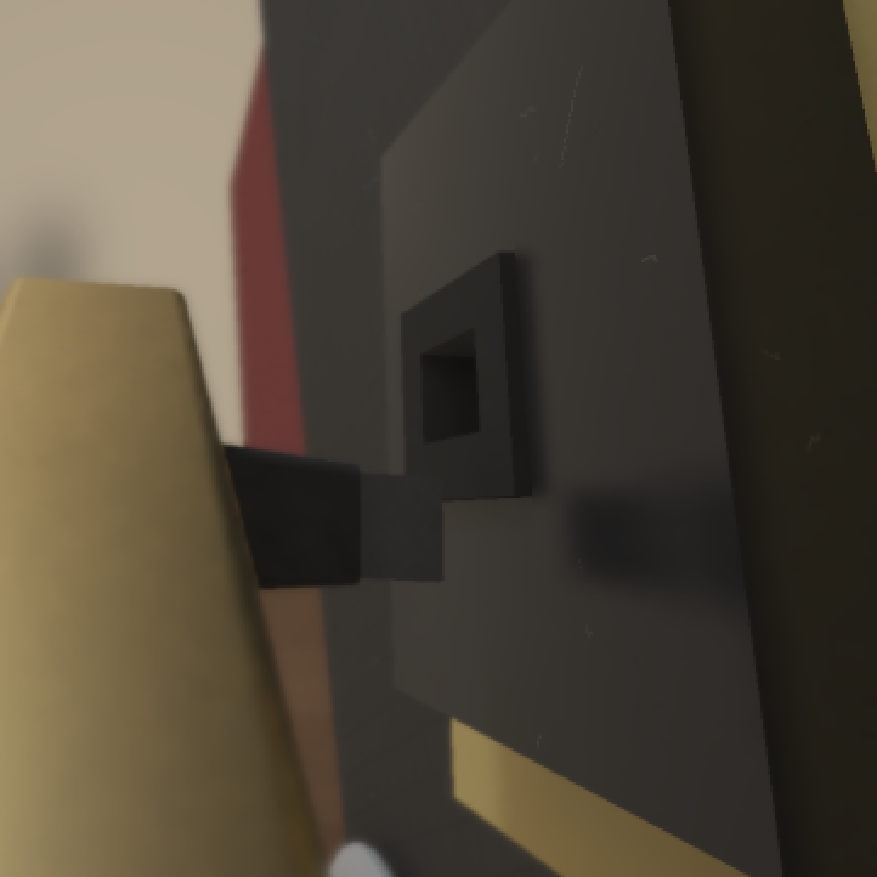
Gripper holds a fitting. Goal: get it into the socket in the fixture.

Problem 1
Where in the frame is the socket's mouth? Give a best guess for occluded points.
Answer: [447, 389]

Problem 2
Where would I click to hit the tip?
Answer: [416, 524]

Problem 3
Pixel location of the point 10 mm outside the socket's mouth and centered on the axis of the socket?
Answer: [353, 383]

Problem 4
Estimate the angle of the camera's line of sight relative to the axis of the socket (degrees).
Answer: 68°

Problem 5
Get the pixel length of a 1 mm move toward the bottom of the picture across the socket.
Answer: 9.6

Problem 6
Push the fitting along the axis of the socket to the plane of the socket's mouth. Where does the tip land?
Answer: [493, 529]

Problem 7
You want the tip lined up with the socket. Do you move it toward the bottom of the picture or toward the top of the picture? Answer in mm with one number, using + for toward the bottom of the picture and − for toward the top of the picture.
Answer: -13.1

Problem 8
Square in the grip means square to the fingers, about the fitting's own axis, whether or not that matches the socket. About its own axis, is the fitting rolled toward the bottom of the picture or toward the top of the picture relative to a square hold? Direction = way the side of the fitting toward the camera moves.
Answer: Up

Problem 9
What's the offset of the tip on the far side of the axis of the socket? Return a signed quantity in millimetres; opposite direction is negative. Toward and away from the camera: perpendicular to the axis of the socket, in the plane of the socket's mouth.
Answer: -10.1

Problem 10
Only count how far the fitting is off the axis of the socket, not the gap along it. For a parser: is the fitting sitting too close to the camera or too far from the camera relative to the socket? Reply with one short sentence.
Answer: It is too close to the camera.

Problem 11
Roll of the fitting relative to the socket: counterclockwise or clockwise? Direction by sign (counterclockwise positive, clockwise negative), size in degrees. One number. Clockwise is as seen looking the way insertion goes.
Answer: -3

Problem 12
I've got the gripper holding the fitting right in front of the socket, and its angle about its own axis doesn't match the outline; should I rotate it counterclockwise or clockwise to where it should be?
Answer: Rotate it 3° counterclockwise.
